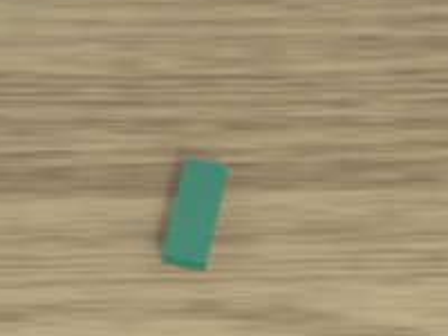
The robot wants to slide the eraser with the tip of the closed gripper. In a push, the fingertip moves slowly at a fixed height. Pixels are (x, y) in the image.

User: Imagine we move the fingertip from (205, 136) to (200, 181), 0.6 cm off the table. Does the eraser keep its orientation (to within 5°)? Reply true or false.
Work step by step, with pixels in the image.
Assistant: In the image, it goes mostly down.
The center of mass is at (195, 214).
The push's line passes through the center of mass.
Pushing down, through the center of mass, slides it with almost no turn.
Answer: true
